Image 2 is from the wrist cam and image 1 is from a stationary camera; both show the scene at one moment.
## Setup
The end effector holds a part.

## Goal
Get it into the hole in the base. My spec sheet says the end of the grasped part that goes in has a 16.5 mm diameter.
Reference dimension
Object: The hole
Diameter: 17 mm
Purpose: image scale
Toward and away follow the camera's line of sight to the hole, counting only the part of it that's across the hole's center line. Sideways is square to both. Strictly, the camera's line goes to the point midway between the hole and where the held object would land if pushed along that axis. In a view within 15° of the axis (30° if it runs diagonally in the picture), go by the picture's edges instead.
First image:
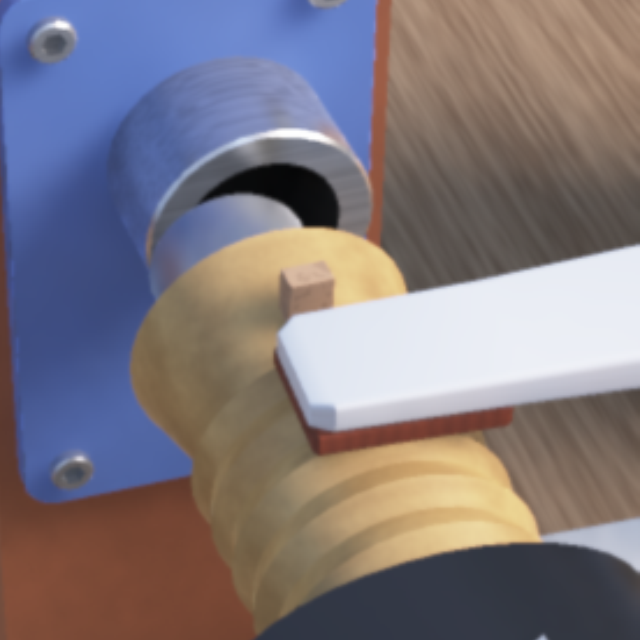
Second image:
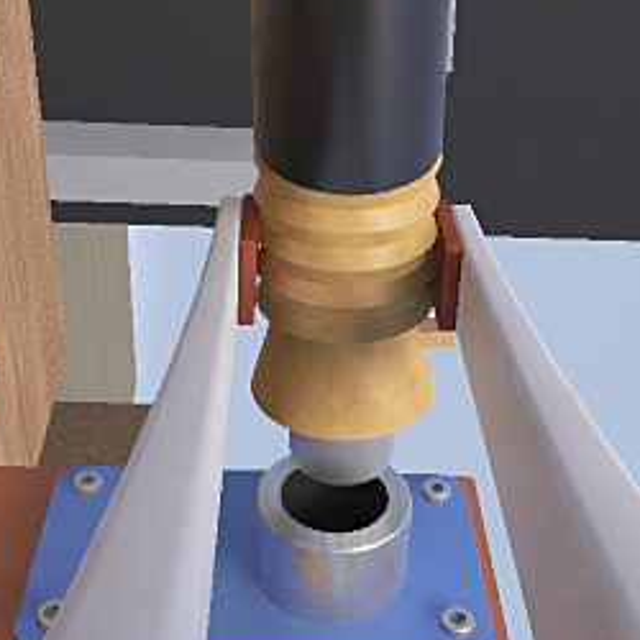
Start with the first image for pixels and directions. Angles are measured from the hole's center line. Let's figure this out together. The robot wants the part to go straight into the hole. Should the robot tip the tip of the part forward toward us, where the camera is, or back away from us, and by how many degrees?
Back away from us, 2 degrees.
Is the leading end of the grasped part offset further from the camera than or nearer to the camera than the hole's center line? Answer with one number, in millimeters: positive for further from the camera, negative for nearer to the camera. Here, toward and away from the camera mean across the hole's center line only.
-3.1
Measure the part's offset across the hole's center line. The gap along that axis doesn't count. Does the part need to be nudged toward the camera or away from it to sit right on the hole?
Away from it
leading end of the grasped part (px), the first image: (224, 254)
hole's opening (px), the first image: (260, 230)
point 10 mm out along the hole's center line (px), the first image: (294, 288)
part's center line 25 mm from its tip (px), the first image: (311, 420)
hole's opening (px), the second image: (334, 495)
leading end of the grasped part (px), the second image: (341, 452)
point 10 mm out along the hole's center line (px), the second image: (337, 443)
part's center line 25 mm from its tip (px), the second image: (344, 317)
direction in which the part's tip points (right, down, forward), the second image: [-0.01, 0.91, 0.42]
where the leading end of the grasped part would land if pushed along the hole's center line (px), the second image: (340, 472)
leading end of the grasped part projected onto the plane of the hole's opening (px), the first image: (211, 231)
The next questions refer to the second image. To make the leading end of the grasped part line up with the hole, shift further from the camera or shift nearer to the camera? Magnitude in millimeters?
5.4 mm nearer
